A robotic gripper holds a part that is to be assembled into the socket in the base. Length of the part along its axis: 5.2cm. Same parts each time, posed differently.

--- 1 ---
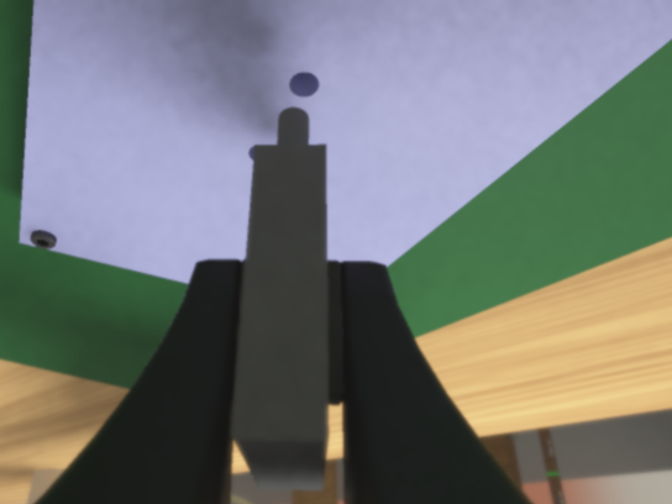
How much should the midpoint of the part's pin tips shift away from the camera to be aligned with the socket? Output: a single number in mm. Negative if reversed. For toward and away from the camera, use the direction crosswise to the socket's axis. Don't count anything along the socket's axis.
1.1
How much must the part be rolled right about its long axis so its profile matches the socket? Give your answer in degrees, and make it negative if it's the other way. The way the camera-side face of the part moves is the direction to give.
28.5
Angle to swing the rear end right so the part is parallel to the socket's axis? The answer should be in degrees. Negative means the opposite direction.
0.8
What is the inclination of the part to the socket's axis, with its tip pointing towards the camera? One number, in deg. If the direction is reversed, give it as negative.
-0.3
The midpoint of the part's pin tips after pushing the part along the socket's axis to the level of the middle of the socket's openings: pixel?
[295, 117]
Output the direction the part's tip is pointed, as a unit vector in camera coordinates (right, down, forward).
[0.03, -0.88, 0.47]

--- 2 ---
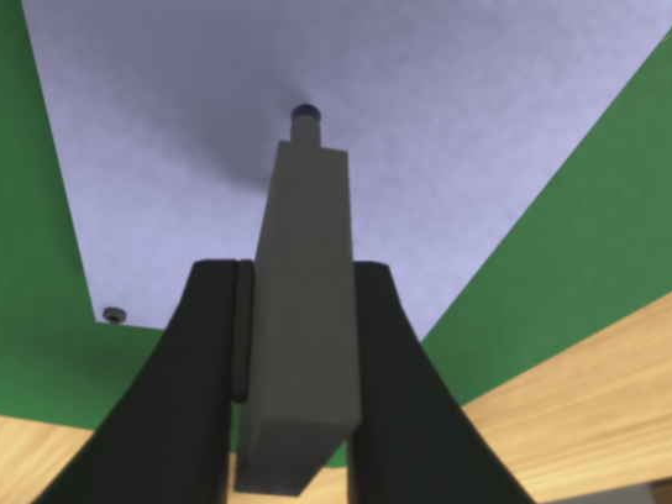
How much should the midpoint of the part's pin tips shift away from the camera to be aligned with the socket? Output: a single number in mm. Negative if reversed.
0.0
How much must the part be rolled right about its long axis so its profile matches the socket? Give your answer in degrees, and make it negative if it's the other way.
0.0
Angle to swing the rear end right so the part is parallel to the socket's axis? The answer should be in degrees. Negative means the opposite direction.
0.2
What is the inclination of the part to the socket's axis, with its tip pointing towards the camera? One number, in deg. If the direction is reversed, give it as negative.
0.2
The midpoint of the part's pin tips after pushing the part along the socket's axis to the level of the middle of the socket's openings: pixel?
[295, 159]
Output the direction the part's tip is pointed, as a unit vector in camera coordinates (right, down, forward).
[0.03, -0.83, 0.55]

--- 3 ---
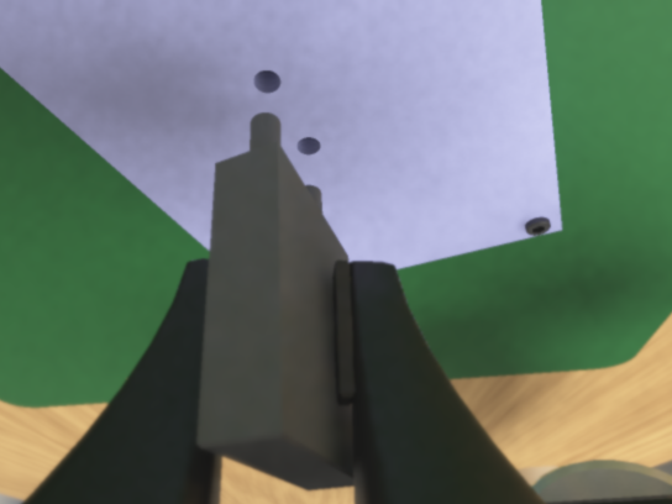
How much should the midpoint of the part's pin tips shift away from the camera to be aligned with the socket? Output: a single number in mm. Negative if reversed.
6.4
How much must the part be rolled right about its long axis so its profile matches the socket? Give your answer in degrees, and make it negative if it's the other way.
-3.3
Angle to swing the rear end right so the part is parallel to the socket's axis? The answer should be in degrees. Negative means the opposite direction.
-2.0
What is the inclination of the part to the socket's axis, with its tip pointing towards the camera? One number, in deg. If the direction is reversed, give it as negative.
-1.0
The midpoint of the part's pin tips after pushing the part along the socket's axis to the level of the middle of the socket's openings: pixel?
[290, 89]
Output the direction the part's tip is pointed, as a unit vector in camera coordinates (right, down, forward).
[-0.02, -0.87, 0.48]

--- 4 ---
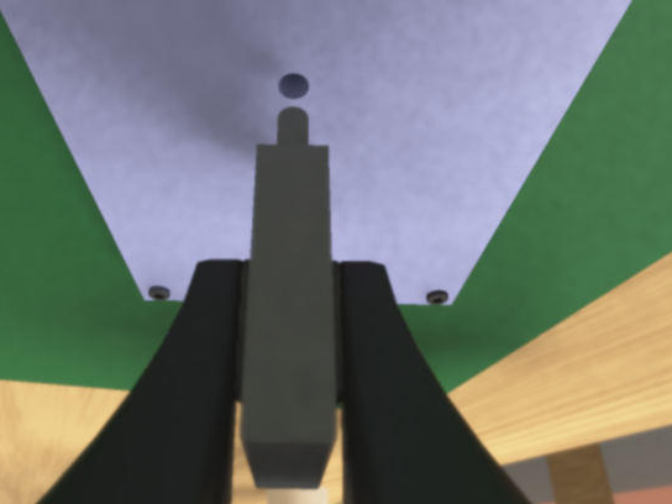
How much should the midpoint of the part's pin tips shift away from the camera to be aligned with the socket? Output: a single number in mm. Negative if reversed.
0.0
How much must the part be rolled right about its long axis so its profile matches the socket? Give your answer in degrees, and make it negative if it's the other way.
0.0
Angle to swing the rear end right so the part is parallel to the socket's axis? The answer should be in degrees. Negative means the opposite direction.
0.0
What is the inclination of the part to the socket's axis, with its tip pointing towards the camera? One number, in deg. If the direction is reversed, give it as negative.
0.0
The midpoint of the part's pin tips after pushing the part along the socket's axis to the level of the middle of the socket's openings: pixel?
[292, 129]
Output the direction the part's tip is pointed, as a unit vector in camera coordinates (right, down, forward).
[0.02, -0.88, 0.47]

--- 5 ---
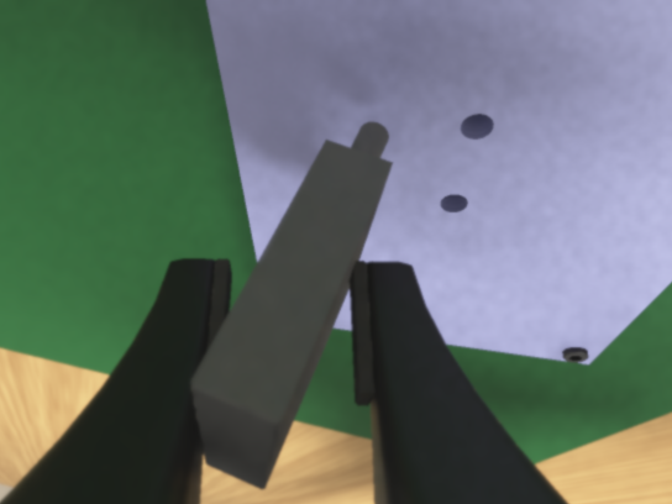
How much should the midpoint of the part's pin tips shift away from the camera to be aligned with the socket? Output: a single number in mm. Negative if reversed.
2.7
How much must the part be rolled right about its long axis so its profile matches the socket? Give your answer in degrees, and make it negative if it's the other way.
-8.4
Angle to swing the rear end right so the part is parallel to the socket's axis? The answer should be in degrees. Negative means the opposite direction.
10.5
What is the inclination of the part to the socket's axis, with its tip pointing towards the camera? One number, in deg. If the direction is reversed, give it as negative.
-4.1
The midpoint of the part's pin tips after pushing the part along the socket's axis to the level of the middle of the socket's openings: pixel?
[366, 152]
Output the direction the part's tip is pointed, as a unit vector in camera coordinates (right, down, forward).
[0.38, -0.77, 0.51]
